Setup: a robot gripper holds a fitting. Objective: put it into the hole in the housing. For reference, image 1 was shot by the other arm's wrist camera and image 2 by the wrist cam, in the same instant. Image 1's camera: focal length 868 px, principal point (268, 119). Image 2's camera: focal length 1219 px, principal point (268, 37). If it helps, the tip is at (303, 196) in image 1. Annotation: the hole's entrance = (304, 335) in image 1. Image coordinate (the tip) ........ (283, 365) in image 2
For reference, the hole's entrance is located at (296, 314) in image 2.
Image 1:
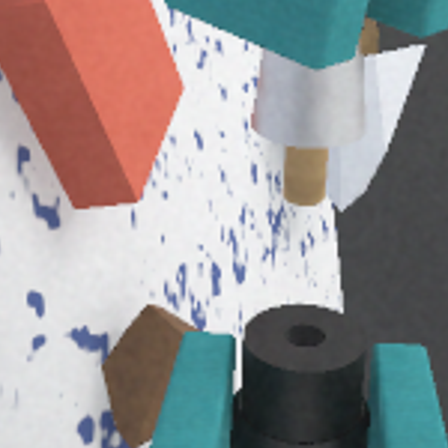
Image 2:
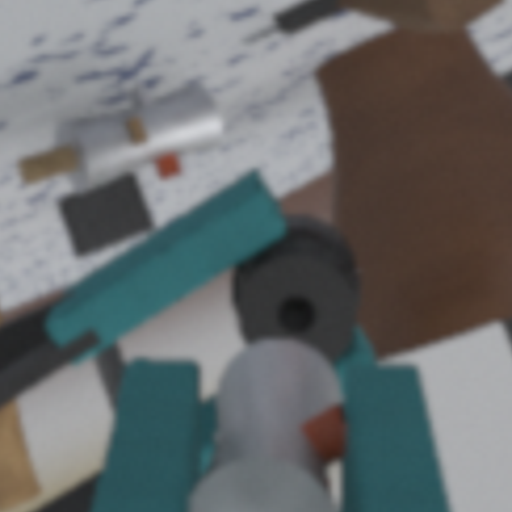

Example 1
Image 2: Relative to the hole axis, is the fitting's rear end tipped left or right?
Left
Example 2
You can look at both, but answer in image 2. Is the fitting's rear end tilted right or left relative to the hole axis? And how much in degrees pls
3.0 degrees left
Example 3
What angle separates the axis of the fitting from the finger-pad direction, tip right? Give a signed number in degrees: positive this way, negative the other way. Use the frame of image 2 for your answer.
3.5
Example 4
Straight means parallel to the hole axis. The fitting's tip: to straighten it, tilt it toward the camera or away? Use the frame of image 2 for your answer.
Away, by 2.4°.
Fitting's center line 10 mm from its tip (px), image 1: (307, 132)
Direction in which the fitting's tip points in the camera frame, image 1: [-0.04, 0.93, 0.37]
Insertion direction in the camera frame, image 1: [-0.03, 0.95, 0.31]
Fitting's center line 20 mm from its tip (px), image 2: (275, 428)
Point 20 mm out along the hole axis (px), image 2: (298, 357)
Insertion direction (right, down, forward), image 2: [0.01, -0.08, 1.00]
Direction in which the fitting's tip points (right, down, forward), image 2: [0.06, -0.12, 0.99]
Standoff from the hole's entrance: 24 mm
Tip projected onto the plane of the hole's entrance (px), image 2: (283, 313)
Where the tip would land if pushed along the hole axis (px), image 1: (296, 341)
